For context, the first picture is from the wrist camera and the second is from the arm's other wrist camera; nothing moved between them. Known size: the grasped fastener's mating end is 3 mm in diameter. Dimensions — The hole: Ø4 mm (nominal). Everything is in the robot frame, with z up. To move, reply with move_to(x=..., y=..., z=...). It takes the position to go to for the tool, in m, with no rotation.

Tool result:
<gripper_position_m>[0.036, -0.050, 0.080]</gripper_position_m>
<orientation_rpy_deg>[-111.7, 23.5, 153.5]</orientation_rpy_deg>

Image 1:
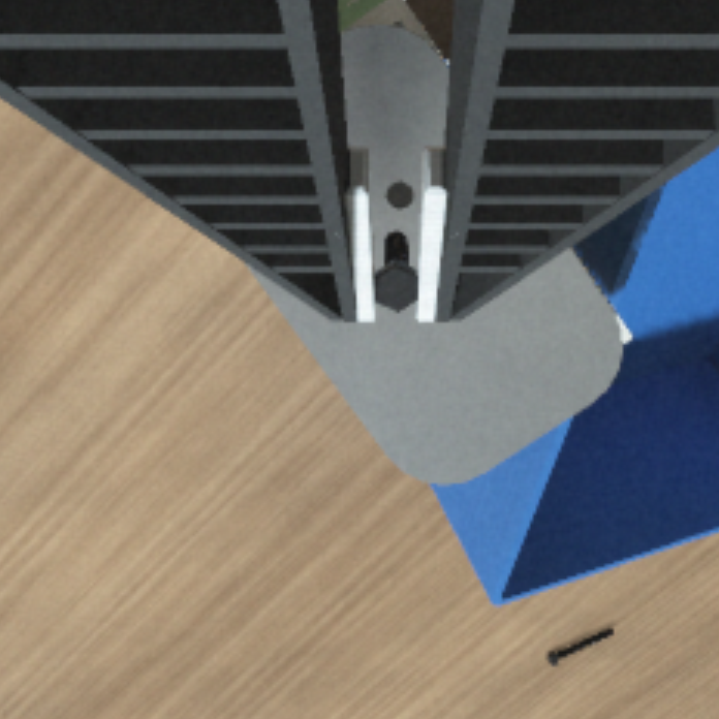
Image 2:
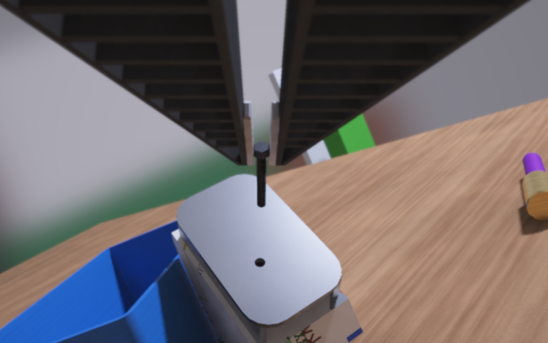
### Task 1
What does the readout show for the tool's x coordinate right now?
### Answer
0.036
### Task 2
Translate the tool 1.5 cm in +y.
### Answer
move_to(x=0.036, y=-0.035, z=0.080)
